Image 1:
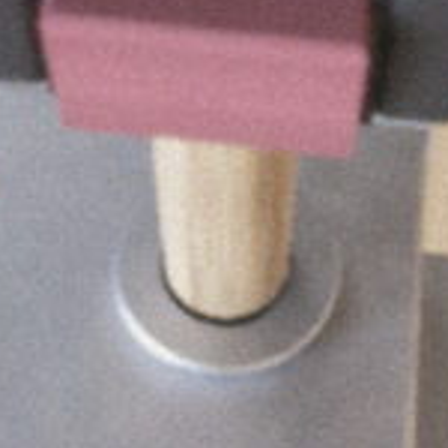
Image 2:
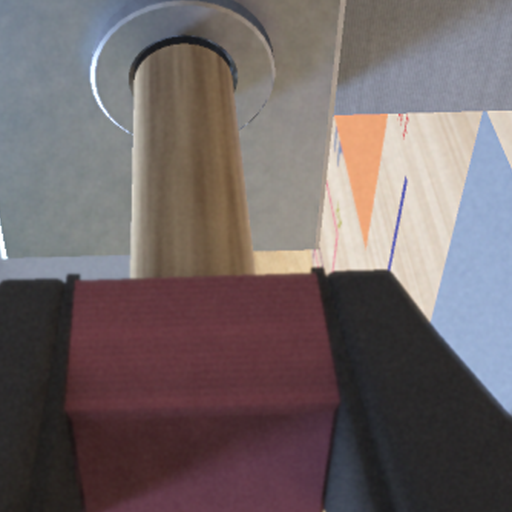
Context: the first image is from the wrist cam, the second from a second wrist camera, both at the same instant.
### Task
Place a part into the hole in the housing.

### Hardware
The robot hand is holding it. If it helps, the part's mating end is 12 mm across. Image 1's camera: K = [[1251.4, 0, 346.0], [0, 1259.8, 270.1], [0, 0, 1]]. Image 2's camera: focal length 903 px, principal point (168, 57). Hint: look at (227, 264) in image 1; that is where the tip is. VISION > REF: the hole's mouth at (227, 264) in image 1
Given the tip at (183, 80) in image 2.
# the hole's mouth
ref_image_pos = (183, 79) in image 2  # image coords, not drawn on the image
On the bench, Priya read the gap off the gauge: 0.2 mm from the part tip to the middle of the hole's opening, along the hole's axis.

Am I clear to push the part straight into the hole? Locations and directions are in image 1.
Yes. It's lined up and straight, so guide it straight in.
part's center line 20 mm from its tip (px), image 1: (226, 159)
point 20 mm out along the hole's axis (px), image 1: (224, 161)
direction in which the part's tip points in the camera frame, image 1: [-0.08, 0.44, 0.90]
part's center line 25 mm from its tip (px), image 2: (190, 235)
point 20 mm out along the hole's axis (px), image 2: (187, 198)
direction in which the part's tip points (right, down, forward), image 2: [-0.02, -0.60, 0.80]
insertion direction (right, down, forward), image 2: [-0.01, -0.60, 0.80]
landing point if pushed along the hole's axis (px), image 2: (183, 79)
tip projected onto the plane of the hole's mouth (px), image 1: (227, 264)
